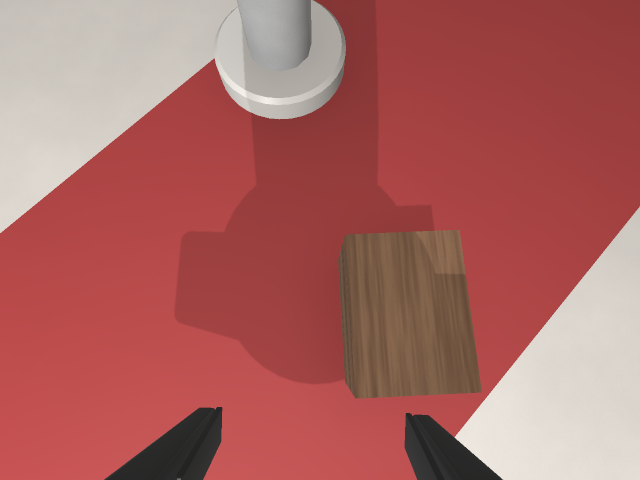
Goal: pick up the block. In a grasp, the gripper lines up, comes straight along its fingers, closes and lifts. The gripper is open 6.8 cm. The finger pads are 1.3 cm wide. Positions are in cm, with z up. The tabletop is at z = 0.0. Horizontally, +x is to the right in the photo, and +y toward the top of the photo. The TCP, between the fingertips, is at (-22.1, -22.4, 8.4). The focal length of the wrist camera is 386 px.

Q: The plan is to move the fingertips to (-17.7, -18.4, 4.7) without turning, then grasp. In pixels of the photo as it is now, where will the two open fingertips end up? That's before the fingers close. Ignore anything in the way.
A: (334, 318) and (473, 323)

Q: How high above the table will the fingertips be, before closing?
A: 4.7 cm

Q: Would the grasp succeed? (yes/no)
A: yes
